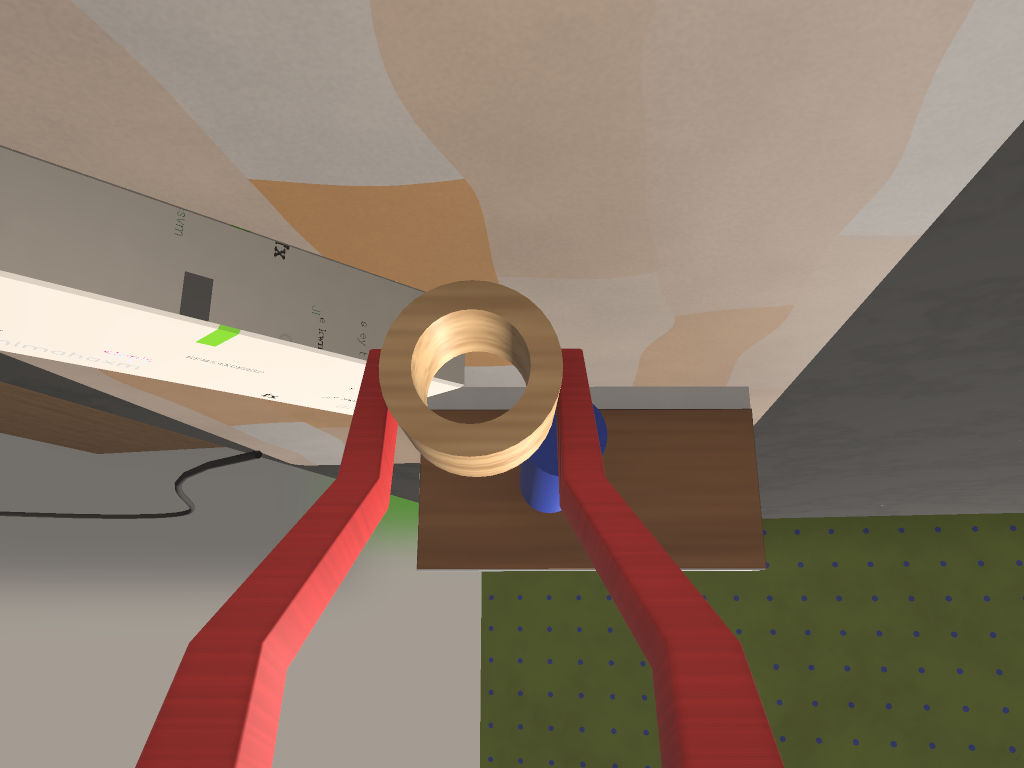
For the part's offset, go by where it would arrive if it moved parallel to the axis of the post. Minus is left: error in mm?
-16 mm

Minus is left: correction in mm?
16 mm

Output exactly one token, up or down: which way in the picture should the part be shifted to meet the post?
down
